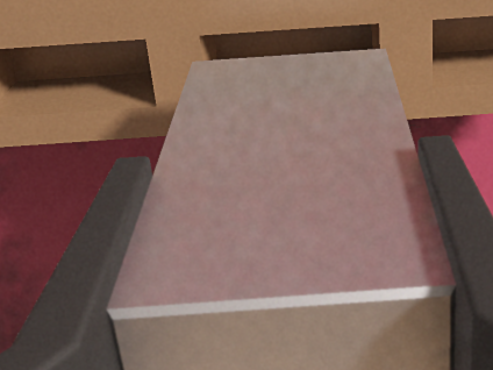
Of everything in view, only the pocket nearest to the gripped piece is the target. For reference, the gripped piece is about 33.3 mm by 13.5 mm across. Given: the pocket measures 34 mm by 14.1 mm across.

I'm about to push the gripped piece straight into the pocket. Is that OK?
Yes. It's lined up and straight, so push it straight in.
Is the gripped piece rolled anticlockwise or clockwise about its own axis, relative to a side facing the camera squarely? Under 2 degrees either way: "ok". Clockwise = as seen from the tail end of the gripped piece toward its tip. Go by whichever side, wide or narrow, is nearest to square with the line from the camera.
Anticlockwise
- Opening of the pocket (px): (292, 63)
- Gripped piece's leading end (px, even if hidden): (292, 88)
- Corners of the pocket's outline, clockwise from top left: (199, 35), (379, 23), (381, 91), (208, 103)
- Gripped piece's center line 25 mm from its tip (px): (290, 166)
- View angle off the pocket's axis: 23 degrees
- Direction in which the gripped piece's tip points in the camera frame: [-0.03, -0.37, 0.93]
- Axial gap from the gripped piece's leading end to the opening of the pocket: 11.3 mm
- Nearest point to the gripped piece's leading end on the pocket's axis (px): (291, 88)
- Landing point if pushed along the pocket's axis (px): (292, 63)
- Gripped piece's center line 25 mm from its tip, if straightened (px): (290, 162)
